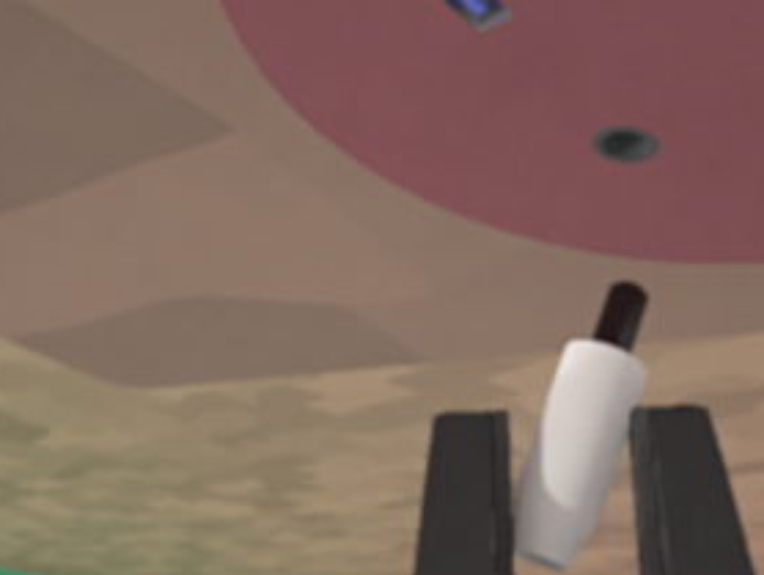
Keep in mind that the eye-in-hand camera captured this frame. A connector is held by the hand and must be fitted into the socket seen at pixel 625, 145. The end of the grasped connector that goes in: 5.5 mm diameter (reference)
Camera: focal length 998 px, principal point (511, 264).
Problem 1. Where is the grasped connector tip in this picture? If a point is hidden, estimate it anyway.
(631, 288)
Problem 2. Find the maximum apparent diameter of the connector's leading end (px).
29 px
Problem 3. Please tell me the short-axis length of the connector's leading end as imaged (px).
12 px
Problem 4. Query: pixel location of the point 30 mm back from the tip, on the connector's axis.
(558, 501)
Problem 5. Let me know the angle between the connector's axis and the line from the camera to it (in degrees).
64°
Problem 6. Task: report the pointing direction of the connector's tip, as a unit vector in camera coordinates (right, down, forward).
[0.34, -0.84, 0.42]
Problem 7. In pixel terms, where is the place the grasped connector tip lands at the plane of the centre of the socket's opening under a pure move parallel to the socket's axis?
(637, 207)
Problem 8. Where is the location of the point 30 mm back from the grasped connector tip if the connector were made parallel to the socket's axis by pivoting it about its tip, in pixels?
(611, 514)
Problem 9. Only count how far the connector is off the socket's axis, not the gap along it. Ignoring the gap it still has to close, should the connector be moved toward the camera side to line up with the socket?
Yes
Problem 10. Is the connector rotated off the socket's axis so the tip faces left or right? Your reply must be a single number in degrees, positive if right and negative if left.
12
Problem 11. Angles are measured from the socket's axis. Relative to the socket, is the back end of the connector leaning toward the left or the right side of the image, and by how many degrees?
Toward the left side, 12 degrees
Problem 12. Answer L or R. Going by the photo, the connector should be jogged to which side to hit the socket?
L
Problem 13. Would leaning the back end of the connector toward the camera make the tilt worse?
Yes
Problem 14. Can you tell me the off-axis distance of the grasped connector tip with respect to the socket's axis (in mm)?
16 mm
